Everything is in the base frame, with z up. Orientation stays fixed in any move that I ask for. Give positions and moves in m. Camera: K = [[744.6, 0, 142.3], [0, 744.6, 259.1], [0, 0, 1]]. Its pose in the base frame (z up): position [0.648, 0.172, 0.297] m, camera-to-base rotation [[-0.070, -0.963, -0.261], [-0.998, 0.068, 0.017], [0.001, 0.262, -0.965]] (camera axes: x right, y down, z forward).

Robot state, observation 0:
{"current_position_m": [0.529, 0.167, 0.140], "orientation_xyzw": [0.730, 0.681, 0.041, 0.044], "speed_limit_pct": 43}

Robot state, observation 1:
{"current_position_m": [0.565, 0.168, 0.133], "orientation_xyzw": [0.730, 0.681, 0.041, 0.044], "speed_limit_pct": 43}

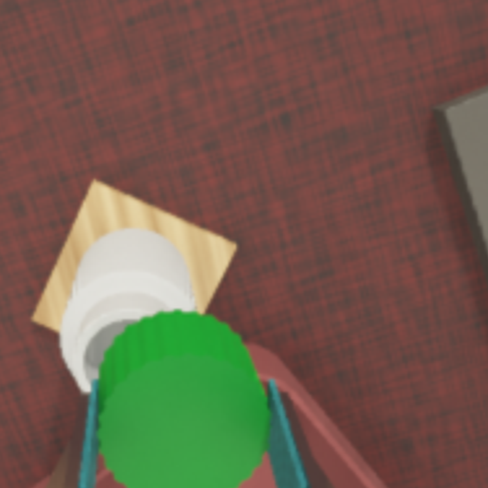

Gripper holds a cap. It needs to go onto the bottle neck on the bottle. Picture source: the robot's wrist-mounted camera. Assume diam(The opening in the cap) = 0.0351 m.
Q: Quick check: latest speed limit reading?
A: 43%
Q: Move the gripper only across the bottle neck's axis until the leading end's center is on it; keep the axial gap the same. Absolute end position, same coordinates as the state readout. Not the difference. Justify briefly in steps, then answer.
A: Now at [0.565, 0.168, 0.133]
Move by [-0.007, 0.013, 0.000]
x: 0.565 - 0.007 = 0.558
y: 0.168 + 0.013 = 0.181
z: 0.133 + 0.000 = 0.133
=> [0.558, 0.181, 0.133]
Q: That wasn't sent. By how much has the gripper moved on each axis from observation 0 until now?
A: [0.036, 0.001, -0.007]
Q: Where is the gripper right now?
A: [0.565, 0.168, 0.133]
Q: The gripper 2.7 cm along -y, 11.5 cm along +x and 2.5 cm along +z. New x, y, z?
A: [0.680, 0.141, 0.158]
